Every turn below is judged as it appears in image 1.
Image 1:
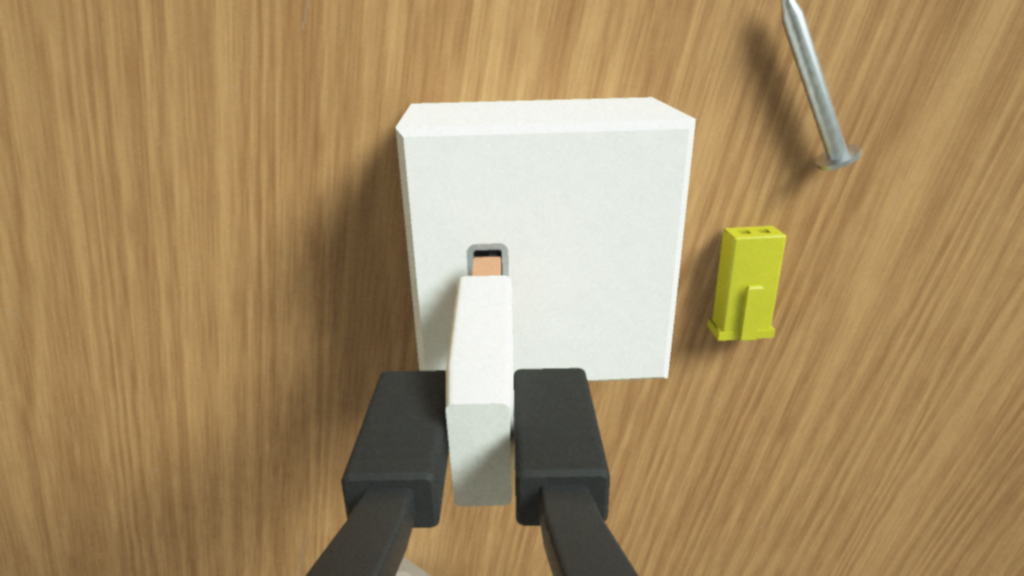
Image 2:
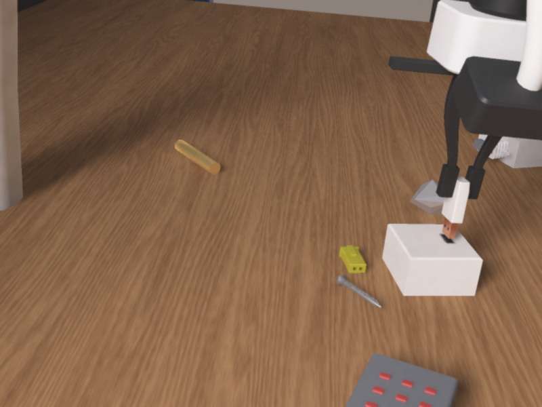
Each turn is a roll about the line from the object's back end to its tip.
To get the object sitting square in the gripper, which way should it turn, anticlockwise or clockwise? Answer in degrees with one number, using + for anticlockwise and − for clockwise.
0
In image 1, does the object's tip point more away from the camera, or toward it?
away
